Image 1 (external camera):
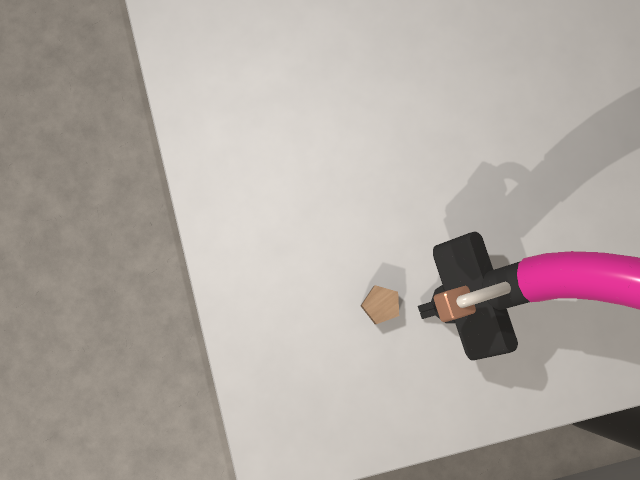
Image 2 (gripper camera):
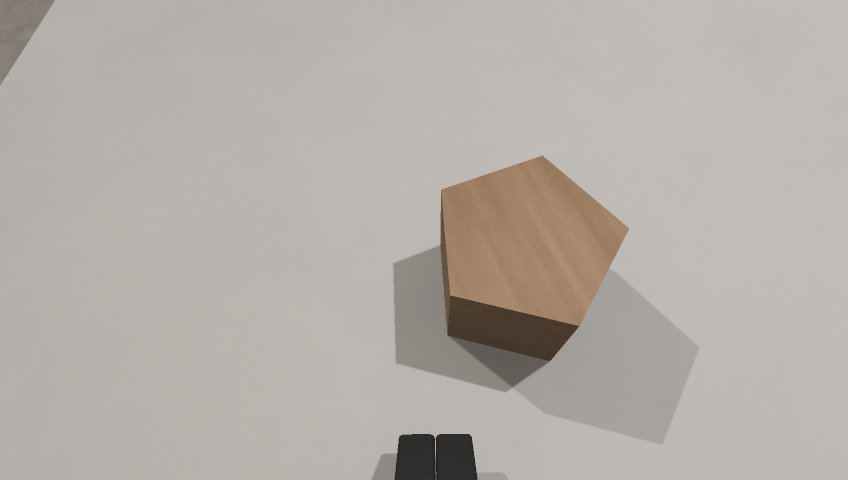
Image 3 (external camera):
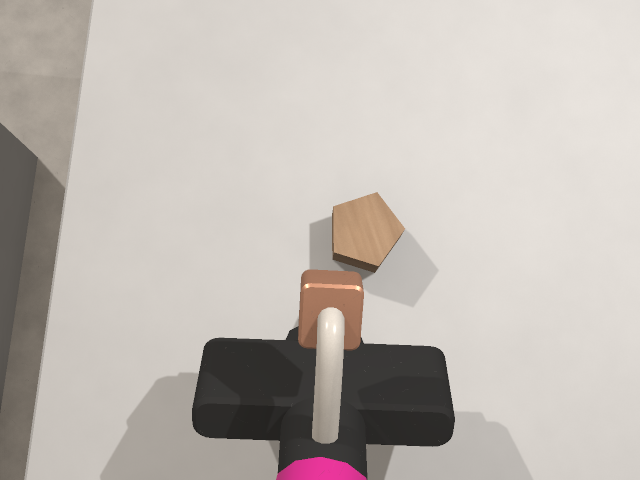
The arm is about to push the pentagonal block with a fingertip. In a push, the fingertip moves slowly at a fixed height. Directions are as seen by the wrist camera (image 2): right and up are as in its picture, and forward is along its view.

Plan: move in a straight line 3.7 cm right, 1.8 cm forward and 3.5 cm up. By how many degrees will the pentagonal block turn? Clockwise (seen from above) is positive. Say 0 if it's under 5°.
-33
